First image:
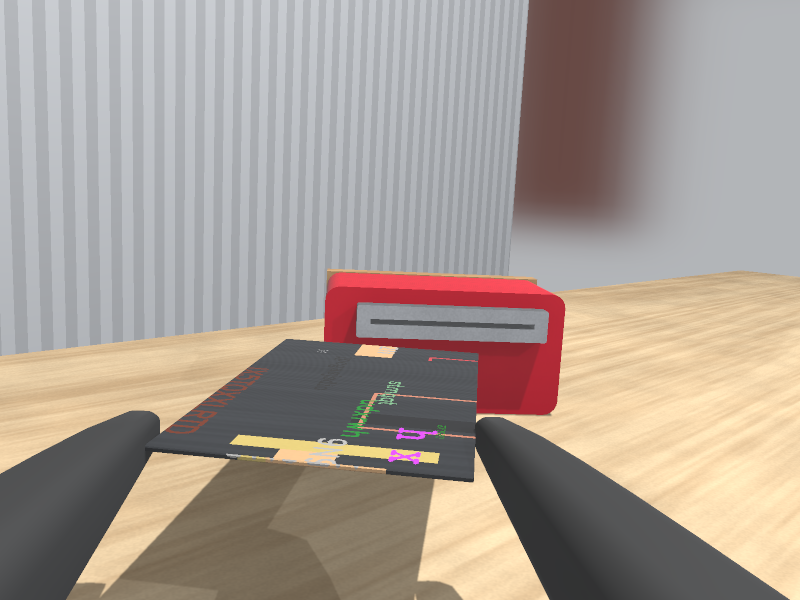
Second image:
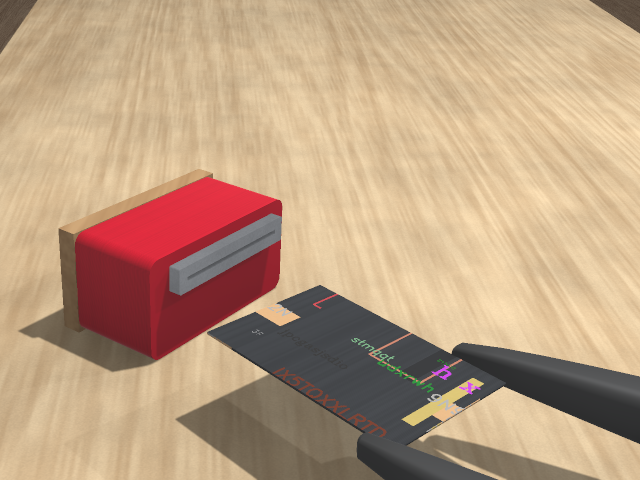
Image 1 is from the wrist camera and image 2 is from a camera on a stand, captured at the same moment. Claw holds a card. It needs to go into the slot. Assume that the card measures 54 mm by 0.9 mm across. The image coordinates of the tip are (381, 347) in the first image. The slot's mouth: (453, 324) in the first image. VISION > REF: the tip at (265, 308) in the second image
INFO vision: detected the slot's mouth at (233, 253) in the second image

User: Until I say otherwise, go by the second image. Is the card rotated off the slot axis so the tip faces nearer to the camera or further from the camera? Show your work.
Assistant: If it were straight, the card would be seen about 59° from end-on
It's seen about 50° from end-on
Its back end leans 59 - 50 = 9° nearer to the camera, so its tip points further from the camera
Final answer: Further

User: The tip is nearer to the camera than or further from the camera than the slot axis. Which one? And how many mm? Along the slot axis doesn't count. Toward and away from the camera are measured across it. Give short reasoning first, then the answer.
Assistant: The second image: tip at (265, 308), slot at (233, 253)
The first image: tip at (381, 347), slot at (453, 324)
Let g be the gap along the axis, d the offset away from the second image's camera, and s the offset downward in the second image
s ≈ 14.7 mm
In the second image it looks 17.5 mm out along the axis: 0.83 g + 0.55 d - 0.01 s = 17.5
In the first image it looks -7.5 mm out along the axis: 0.25 g + 0.94 d + 0.25 s = -7.5
Solving: g = 35.4 mm, d = -21.3 mm
Final answer: Nearer, 21.3 mm

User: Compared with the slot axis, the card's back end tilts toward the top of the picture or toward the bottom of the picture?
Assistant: Down
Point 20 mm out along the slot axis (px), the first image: (463, 337)
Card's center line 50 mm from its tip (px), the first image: (347, 399)
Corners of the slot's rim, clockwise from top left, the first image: (372, 319), (532, 324), (532, 329), (372, 324)
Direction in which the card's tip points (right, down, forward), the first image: [0.12, -0.15, 0.98]
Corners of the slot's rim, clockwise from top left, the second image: (188, 276), (274, 230), (274, 233), (188, 280)
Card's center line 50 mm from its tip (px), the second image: (367, 366)
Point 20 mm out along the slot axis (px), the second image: (274, 268)
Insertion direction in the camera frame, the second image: [-0.83, -0.28, 0.48]
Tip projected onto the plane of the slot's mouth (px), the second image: (190, 278)
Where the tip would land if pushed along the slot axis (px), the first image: (375, 323)

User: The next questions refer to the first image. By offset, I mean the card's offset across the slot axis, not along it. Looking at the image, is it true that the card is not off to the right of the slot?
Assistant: Yes
